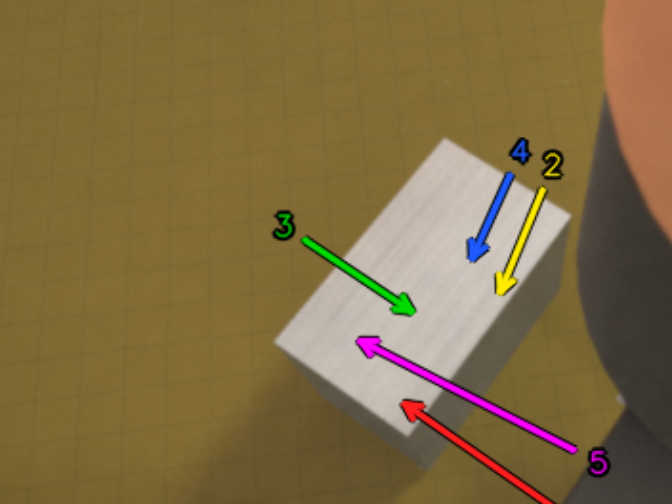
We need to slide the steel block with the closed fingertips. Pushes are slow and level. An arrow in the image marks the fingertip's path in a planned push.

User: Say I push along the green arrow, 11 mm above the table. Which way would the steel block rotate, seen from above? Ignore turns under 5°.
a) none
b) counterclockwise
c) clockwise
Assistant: a
